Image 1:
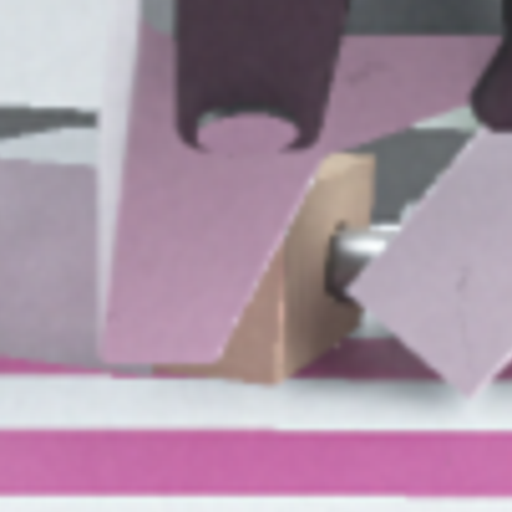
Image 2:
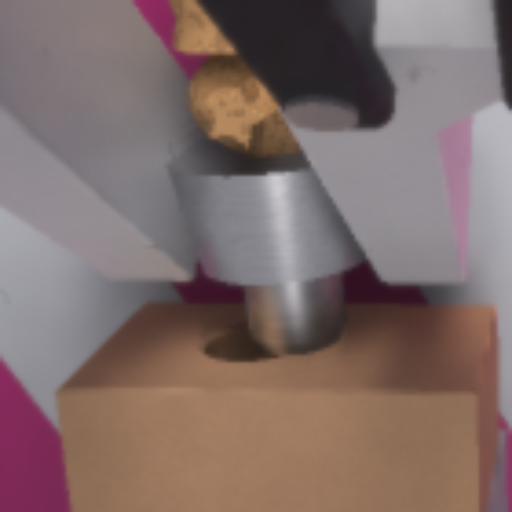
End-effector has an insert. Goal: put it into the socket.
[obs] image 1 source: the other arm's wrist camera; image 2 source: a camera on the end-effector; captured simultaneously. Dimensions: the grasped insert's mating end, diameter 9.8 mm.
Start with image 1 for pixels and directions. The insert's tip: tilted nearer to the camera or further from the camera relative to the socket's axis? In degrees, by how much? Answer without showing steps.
3° nearer
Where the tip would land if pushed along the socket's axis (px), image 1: [328, 263]
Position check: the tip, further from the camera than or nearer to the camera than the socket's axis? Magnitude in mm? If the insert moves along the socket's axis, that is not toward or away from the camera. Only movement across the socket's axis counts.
5.0 mm nearer
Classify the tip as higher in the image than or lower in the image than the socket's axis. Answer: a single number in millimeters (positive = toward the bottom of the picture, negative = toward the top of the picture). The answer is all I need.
0.4
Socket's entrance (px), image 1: [339, 261]
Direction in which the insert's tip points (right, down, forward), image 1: [-0.93, -0.09, 0.36]
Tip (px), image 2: [300, 339]
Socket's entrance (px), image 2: [254, 341]
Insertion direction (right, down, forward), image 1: [-0.91, -0.11, 0.41]
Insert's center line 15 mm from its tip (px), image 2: [282, 200]
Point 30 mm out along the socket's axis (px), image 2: [230, 52]
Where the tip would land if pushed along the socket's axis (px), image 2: [301, 343]
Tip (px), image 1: [331, 264]
